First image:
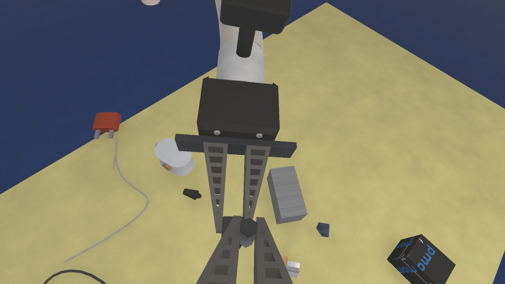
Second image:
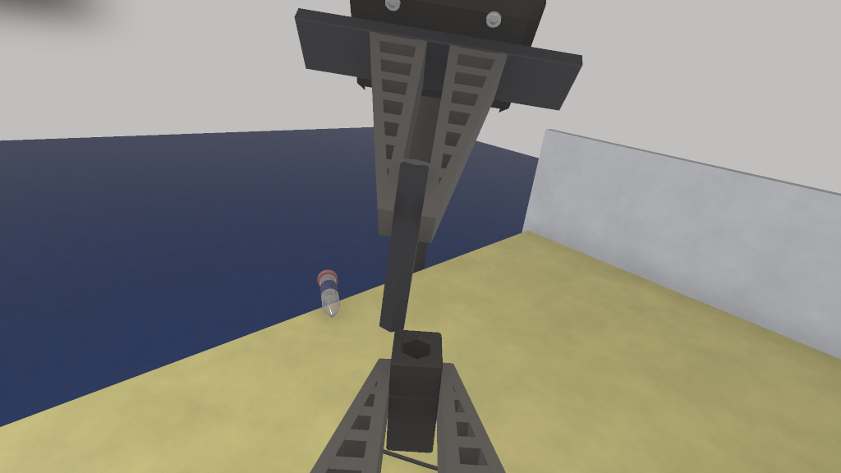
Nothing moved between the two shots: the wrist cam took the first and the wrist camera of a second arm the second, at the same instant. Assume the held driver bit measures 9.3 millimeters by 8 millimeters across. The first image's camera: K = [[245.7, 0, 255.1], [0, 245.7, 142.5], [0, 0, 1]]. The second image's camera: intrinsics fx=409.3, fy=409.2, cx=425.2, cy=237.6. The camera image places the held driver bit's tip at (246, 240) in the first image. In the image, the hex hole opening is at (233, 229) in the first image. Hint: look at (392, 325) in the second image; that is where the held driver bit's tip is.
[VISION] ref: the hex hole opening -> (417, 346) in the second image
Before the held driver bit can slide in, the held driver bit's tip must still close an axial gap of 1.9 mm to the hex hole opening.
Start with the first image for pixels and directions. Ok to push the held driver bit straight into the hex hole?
No. Tilt the held driver bit's rear end 4 degrees right, pivoting on its tip. Turn it 3 degrees counterclockwise, as seen from its rear end. Move the held driver bit 8.7 mm left and 7.6 mm toward the top of the picture. Then guide it straight in.
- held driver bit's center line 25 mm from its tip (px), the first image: (247, 235)
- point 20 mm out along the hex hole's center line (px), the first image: (235, 222)
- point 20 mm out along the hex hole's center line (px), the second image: (422, 292)
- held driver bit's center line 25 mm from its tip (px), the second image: (401, 257)
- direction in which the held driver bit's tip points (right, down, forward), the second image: [-0.15, 0.92, 0.37]
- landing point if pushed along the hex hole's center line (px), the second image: (391, 330)
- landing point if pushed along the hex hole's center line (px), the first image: (245, 241)

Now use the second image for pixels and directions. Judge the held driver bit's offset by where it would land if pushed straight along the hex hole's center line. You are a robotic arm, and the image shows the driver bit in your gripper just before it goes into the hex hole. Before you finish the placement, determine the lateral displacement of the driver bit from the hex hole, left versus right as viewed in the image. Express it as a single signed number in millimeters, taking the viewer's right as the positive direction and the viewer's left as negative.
-8.6 mm

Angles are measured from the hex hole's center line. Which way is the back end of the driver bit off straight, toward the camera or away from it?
Away from the camera, by 2°.

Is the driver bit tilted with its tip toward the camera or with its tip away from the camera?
It's tilted 2° with its tip toward the camera.
